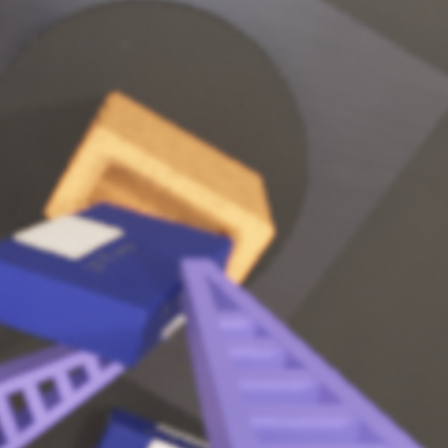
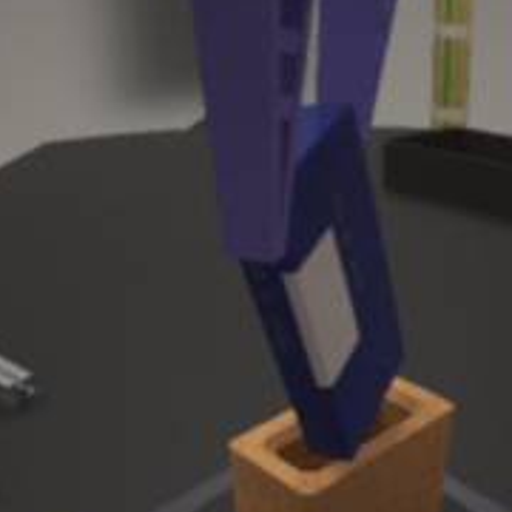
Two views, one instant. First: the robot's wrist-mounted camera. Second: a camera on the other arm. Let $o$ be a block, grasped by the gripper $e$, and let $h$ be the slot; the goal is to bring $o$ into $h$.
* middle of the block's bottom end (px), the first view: (161,240)
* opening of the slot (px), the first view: (158,222)
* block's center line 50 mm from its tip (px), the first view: (54,306)
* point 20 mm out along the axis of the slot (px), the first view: (153,259)
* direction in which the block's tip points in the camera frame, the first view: [0.40, -0.18, 0.90]
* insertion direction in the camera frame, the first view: [0.13, -0.35, 0.93]
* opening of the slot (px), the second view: (346,423)
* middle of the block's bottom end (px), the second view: (359,402)
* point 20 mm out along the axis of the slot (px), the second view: (348,325)
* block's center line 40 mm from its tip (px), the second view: (308,214)
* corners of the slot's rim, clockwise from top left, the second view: (269,443), (377,385), (416,405), (309,468)
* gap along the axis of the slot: 4.5 mm
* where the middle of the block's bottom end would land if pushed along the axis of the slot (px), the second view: (358,422)
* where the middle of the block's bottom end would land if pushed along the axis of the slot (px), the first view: (162,232)
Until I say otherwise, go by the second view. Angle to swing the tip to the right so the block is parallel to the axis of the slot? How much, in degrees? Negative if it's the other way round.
-12
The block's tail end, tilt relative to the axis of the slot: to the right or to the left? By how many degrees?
left, 12°
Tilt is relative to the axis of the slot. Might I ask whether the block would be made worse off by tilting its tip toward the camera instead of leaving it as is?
No
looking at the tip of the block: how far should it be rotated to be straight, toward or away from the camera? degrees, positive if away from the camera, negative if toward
-14°
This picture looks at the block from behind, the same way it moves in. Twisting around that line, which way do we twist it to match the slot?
Clockwise.
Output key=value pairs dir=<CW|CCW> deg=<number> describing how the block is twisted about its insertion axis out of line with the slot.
dir=CCW deg=20
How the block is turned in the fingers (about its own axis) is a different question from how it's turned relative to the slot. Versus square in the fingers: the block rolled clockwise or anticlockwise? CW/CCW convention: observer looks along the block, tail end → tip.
clockwise
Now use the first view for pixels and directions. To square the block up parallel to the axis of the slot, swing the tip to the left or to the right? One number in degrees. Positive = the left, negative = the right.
17
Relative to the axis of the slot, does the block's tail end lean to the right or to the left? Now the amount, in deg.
left, 17°
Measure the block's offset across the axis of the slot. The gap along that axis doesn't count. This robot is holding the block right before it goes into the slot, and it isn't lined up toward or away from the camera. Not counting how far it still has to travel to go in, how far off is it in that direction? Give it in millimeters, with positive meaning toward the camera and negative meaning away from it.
-2.1 mm
